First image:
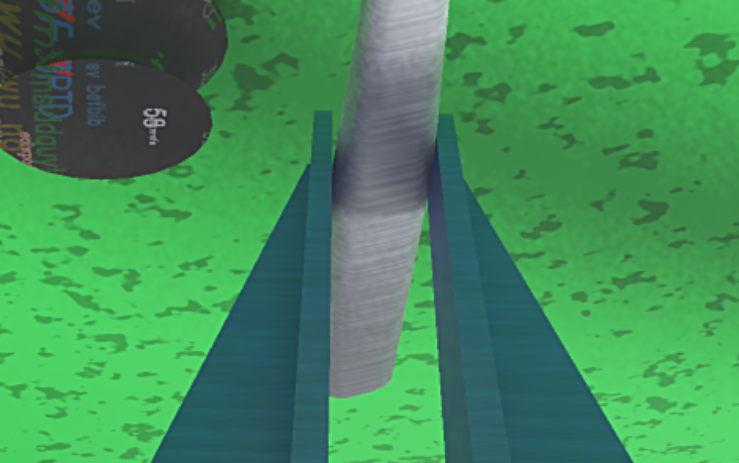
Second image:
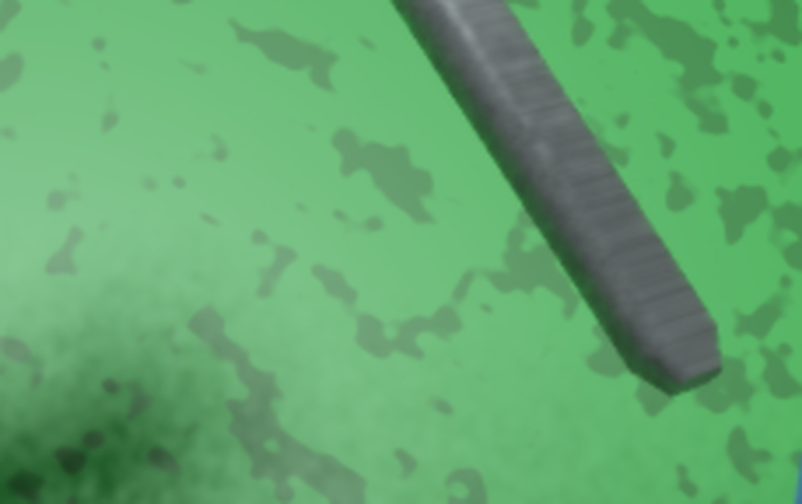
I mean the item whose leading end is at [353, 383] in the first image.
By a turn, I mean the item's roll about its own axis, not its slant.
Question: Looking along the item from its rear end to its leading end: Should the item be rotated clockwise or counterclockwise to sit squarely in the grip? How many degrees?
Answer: 16.4 degrees clockwise
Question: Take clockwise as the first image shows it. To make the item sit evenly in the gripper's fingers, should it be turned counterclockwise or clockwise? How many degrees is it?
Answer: 16.4 degrees clockwise
